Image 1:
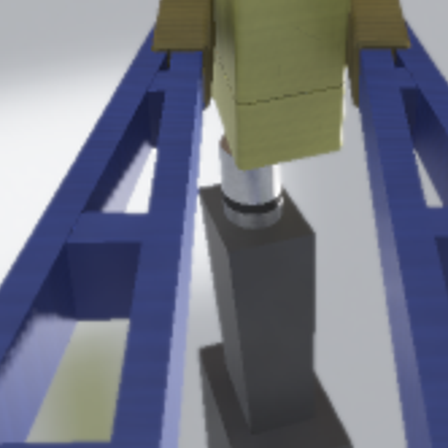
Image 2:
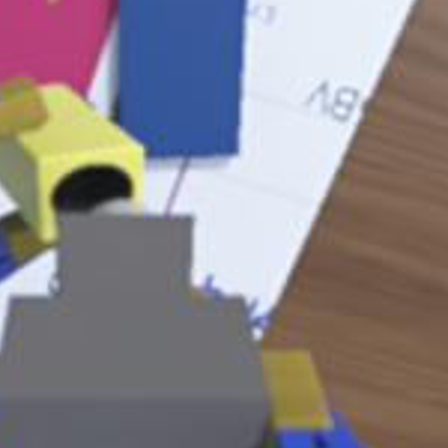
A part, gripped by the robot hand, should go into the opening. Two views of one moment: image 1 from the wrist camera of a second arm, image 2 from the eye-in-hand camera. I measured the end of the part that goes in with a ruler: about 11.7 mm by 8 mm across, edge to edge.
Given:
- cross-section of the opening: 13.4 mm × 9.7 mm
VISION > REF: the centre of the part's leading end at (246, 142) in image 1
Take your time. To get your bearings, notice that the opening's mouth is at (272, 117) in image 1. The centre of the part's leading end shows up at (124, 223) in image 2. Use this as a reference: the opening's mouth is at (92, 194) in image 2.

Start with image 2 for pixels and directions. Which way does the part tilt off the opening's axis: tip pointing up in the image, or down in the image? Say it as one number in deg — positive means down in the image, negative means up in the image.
-1.2
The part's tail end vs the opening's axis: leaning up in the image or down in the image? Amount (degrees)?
1.2° down
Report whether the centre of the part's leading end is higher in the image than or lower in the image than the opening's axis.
lower
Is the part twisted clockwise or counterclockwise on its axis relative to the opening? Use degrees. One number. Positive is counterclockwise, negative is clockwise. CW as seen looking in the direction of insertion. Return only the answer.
-0.6
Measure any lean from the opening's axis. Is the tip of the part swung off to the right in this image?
Yes.
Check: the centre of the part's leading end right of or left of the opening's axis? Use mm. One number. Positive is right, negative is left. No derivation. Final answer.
2.9
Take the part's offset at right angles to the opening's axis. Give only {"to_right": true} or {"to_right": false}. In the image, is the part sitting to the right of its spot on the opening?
{"to_right": true}
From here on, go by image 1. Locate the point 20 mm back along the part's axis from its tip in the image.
(258, 275)
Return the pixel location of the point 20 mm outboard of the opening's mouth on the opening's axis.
(271, 223)
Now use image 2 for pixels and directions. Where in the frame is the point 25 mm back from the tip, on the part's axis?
(125, 299)
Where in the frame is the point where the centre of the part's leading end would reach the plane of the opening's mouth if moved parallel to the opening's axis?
(109, 208)
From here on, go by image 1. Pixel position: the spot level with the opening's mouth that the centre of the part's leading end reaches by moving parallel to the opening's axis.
(246, 107)
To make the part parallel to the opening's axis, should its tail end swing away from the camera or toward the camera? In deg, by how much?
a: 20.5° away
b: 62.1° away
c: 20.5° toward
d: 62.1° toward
a
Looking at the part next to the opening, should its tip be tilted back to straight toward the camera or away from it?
Its tip should be tilted back toward the camera.
